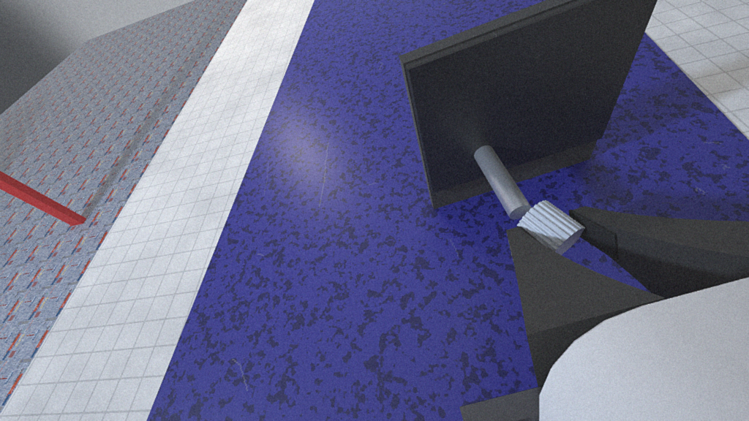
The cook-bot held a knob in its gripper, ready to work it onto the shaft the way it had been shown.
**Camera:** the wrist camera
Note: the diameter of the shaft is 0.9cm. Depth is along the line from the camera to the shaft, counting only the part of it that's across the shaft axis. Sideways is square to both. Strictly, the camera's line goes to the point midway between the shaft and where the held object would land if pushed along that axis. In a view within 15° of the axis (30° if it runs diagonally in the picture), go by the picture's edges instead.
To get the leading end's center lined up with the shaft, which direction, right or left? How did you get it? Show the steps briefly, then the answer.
Leading end at (531, 216), shaft at (520, 212)
Gap along the axis ≈ 4.0 mm
Pushed straight on, it lands at (526, 209)
Its miss has a component of 7.1 px right
Scale that way ≈ 2.71 px/mm
Offset = 7.1 / 2.71 = 2.6 mm
Answer: left

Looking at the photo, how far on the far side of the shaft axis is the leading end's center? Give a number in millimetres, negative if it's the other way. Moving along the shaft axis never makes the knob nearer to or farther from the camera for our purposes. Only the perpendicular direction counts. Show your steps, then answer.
Leading end at (531, 216), shaft at (520, 212)
Gap along the axis ≈ 4.0 mm
Pushed straight on, it lands at (526, 209)
Its miss has a component of 0.3 px closer to the camera
Scale that way ≈ 1.24 px/mm
Offset = 0.3 / 1.24 = 0.2 mm
Answer: -0.2

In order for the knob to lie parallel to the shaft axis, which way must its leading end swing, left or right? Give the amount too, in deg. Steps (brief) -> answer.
Leading end at (531, 216)
10 mm back along its center line: (553, 233)
If it were straight, that would be at (545, 237)
The difference has a component of 9.5 px right
At about 2.97 px/mm, that's 9.5 / 2.97 = 3.2 mm
Its back end leans asin(3.2 / 10) = 19° that way, so its leading end points left
Answer: right, 19°
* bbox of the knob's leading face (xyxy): [516, 201, 546, 231]
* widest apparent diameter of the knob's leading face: 40 px
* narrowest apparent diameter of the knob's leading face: 12 px
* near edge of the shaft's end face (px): (517, 207)
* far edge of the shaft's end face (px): (523, 216)
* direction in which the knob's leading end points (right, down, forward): [-0.51, -0.62, 0.60]
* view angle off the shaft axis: 61°
